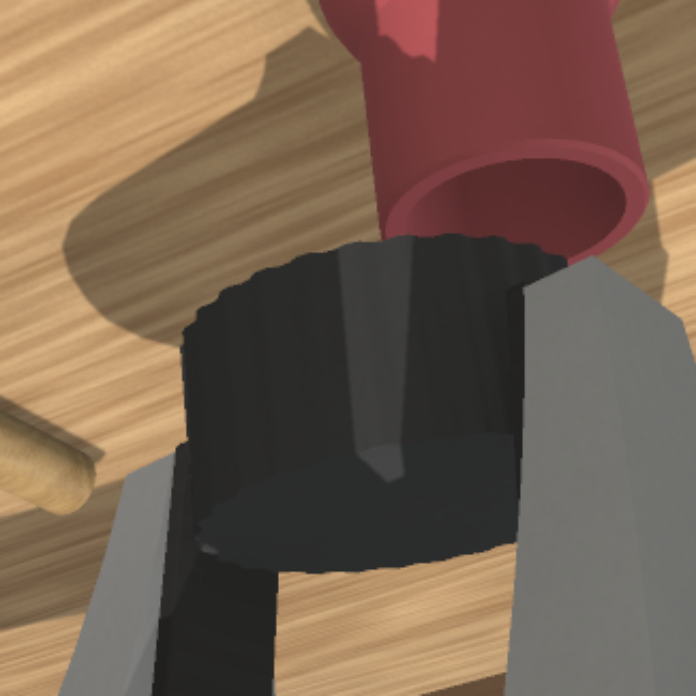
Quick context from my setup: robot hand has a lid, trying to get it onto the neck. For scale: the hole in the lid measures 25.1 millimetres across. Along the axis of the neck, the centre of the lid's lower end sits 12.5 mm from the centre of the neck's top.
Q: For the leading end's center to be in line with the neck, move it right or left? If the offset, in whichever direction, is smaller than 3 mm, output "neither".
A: right
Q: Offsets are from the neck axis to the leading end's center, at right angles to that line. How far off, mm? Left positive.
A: 11 mm
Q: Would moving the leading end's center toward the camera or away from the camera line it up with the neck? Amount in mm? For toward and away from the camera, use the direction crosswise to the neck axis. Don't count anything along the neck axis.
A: away, 8 mm
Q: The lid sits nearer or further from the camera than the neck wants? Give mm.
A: Nearer, 8 mm.
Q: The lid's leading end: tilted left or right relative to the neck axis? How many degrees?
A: left, 2°
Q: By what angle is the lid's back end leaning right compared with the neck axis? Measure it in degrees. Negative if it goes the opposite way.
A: 2
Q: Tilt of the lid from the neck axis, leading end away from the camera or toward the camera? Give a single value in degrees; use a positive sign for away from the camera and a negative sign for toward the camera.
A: -4
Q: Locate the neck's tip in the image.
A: (515, 219)
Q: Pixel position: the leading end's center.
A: (387, 327)
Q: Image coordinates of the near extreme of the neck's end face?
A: (511, 149)
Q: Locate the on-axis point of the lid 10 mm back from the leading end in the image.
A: (405, 454)
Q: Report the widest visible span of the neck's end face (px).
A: 262 px
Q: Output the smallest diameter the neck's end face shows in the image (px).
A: 130 px
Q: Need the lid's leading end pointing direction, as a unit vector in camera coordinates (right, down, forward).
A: [-0.15, -0.86, 0.48]
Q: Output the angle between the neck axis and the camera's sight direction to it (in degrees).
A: 60°
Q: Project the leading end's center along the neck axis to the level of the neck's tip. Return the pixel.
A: (371, 188)
